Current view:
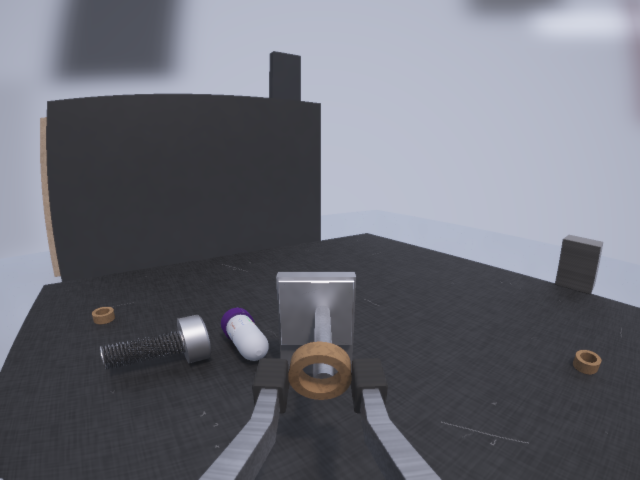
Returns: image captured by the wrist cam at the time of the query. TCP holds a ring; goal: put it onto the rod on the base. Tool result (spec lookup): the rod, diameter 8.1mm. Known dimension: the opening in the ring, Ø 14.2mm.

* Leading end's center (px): [320, 364]
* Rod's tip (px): [323, 381]
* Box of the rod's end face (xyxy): [313, 372, 334, 388]
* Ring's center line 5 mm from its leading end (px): [320, 373]
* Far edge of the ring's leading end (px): [321, 385]
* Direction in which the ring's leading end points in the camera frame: [0.04, -0.32, 0.95]
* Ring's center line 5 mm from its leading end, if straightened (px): [320, 372]
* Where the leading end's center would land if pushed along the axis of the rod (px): [320, 357]
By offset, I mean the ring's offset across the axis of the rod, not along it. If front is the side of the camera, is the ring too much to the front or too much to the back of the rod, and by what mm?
Too much to the front, 11.2 mm.
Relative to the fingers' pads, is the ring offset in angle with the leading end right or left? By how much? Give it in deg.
2.5 degrees right
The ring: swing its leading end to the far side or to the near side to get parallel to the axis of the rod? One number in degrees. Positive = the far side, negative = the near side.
5.5
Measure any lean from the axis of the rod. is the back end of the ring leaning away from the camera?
yes
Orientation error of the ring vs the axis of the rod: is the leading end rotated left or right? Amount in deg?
2.6 degrees right
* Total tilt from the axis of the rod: 6.1 degrees
